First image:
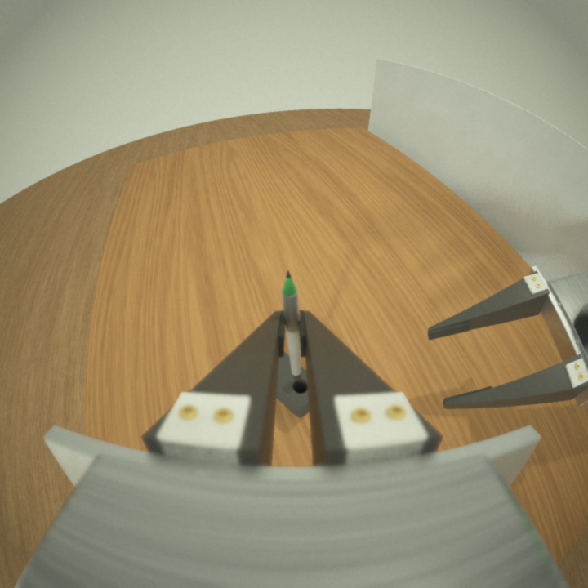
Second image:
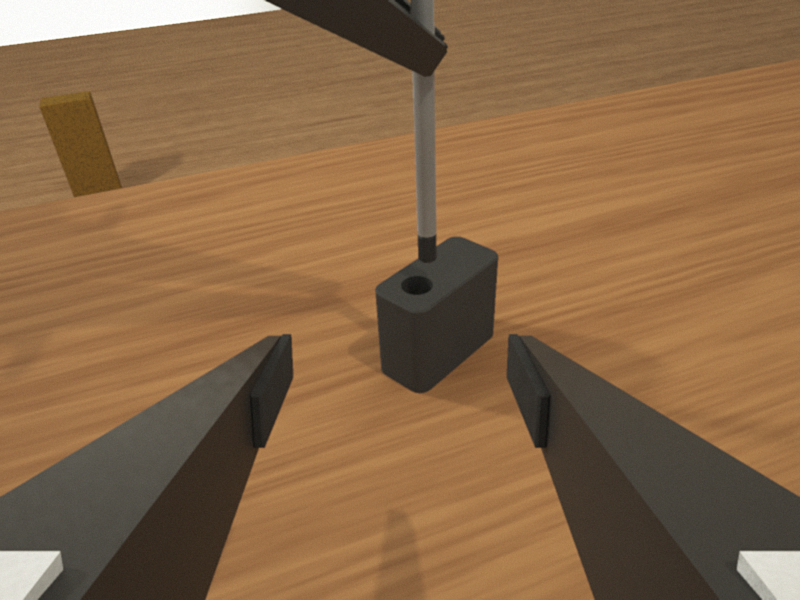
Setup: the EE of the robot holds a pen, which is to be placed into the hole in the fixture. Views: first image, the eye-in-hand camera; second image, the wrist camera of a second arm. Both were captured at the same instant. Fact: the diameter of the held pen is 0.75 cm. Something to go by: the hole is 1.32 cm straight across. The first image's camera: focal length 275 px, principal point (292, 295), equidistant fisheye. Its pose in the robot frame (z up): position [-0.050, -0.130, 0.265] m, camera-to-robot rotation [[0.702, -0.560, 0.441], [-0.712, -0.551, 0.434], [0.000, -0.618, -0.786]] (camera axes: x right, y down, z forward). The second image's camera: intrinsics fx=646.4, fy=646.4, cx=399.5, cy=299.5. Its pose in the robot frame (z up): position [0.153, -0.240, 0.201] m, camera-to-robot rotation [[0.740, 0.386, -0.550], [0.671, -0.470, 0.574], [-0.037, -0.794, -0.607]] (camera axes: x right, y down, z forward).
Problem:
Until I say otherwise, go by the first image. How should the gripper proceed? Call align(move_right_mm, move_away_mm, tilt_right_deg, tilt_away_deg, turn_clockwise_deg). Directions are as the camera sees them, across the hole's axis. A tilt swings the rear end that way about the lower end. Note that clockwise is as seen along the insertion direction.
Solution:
align(3.5, -4.5, 3, 0, 0)
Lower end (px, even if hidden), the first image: (296, 376)
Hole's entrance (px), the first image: (300, 386)
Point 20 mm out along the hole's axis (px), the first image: (301, 377)
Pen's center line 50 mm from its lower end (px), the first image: (294, 349)
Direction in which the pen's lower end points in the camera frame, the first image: [0.04, 0.62, 0.79]
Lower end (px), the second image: (427, 259)
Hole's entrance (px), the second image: (416, 285)
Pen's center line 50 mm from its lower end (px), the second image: (425, 140)
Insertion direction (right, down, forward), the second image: [0.04, 0.79, 0.61]
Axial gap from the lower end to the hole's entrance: 10 mm
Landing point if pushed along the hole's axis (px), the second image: (427, 280)
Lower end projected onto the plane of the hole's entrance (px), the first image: (296, 381)

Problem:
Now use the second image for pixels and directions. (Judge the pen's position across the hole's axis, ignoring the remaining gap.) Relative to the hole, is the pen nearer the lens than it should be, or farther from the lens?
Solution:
Farther

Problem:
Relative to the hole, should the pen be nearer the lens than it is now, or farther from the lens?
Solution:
Nearer
